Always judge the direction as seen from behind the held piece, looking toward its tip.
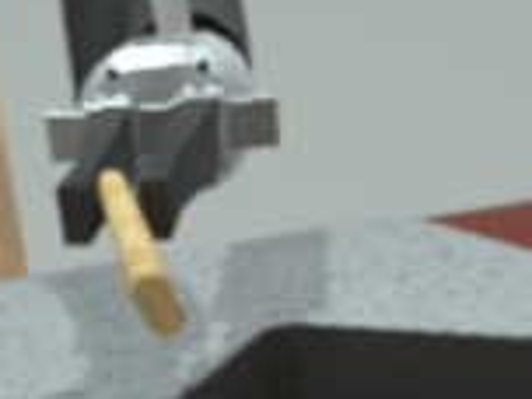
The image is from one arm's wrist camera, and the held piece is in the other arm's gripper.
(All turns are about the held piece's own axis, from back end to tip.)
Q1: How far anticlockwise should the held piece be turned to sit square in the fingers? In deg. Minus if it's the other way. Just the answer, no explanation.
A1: 22
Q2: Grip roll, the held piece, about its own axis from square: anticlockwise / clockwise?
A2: Clockwise
